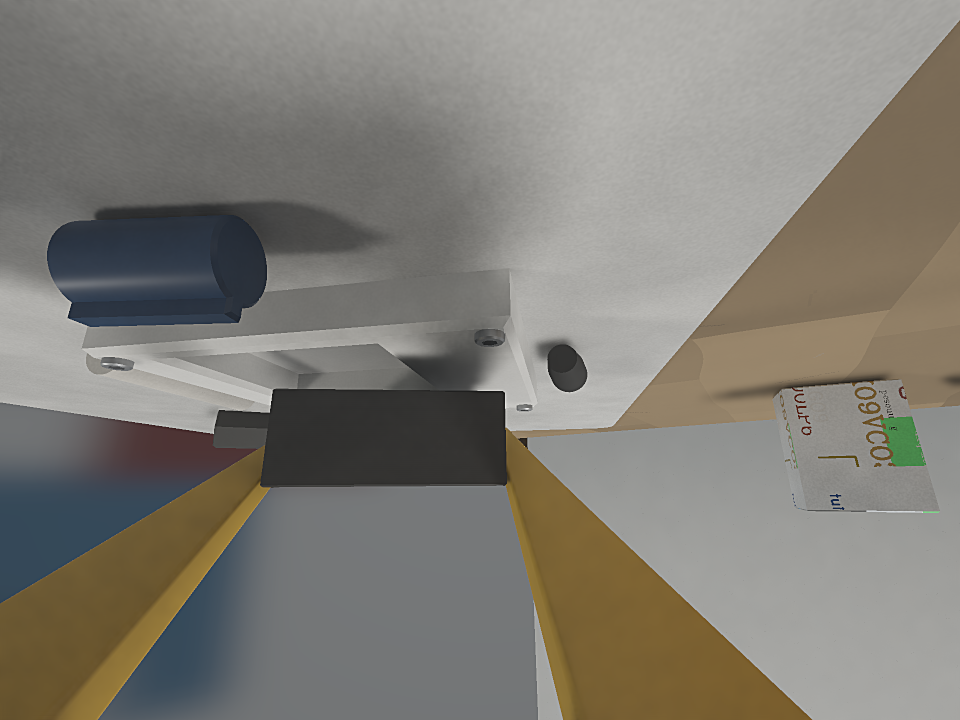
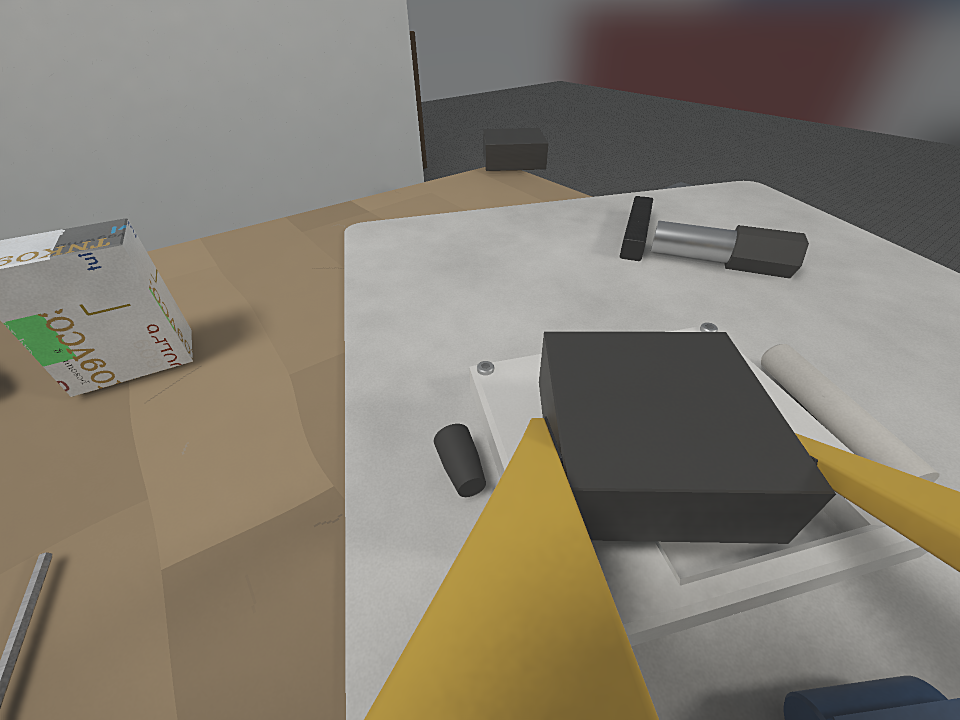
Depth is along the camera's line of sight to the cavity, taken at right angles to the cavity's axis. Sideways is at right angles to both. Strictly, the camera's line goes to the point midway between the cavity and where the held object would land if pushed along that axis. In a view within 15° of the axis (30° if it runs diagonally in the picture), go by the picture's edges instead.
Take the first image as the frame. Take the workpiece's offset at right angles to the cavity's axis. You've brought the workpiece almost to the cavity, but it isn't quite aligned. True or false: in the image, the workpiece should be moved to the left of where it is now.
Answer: True
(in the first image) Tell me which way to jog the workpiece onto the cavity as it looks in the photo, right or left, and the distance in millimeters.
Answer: Left, 24.2 millimeters
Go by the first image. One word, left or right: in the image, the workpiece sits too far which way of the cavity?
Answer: right
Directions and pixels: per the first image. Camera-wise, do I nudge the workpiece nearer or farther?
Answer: farther
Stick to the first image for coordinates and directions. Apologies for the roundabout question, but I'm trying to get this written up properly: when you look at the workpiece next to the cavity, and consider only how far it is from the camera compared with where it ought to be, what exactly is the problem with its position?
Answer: It's too close to the camera
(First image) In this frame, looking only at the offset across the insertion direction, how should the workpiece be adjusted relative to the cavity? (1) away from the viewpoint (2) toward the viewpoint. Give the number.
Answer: 1
